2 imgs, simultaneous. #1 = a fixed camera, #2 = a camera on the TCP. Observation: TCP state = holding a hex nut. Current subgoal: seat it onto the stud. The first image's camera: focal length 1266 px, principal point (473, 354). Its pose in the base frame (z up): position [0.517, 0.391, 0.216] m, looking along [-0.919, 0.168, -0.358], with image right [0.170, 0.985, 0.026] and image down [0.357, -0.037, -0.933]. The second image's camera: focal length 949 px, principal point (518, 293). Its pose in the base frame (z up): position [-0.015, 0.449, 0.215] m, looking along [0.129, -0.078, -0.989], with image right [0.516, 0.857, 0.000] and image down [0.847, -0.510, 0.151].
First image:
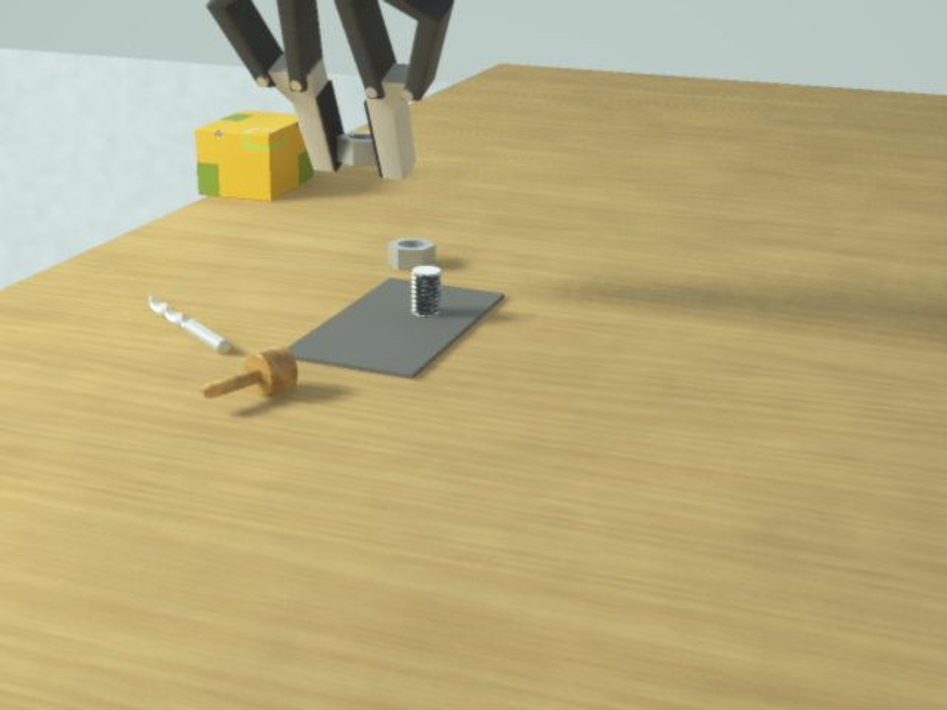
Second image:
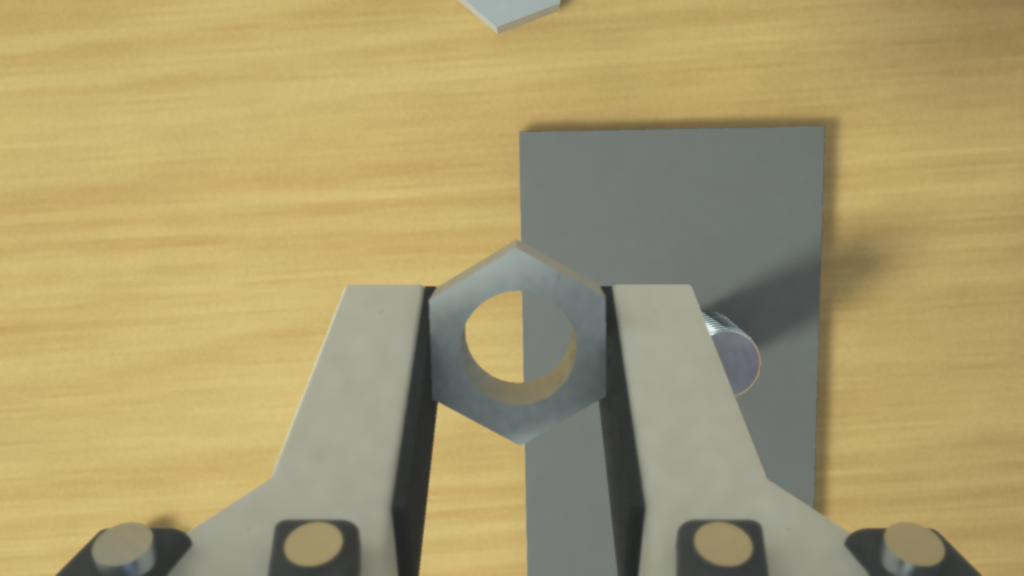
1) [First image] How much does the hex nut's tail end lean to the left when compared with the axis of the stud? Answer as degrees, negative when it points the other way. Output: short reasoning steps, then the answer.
Leading end at (364, 161)
10 mm back along its center line: (364, 137)
If it were straight, that would be at (364, 137)
The difference has a component of 0.0 px to the right
At about 2.46 px/mm, that's 0.0 / 2.46 = 0.0 mm
Its tail end leans asin(0.0 / 10) = 0° that way
Answer: 0

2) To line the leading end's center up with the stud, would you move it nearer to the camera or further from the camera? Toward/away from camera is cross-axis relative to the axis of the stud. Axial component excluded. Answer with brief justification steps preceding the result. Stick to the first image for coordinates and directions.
The first image: leading end at (364, 161), stud at (426, 270)
The second image: leading end at (518, 330), stud at (725, 364)
Let g be the gap along the axis, d the offset away from the first image's camera, and s the offset to the right in the first image
s ≈ -25.3 mm
In the first image it looks 44.1 mm out along the axis: 0.96 g + 0.3 d + 0.01 s = 44.1
In the second image it looks -19.5 mm out along the axis: 0.31 g - 0.9 d + 0.32 s = -19.5
Solving: g = 38.1 mm, d = 25.8 mm
Answer: Nearer
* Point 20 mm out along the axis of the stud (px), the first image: (427, 221)
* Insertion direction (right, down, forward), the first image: [-0.03, 0.93, 0.36]
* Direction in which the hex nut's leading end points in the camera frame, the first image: [-0.03, 0.93, 0.36]
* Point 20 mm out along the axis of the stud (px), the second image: (756, 396)
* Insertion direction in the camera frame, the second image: [0.00, -0.15, 0.99]
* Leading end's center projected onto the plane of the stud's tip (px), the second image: (518, 285)
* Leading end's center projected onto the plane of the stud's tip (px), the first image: (365, 251)

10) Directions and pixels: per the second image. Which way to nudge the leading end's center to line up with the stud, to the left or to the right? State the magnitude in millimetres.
Right, 33.7 mm

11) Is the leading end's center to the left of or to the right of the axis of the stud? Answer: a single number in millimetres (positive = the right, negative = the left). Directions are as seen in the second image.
-33.7
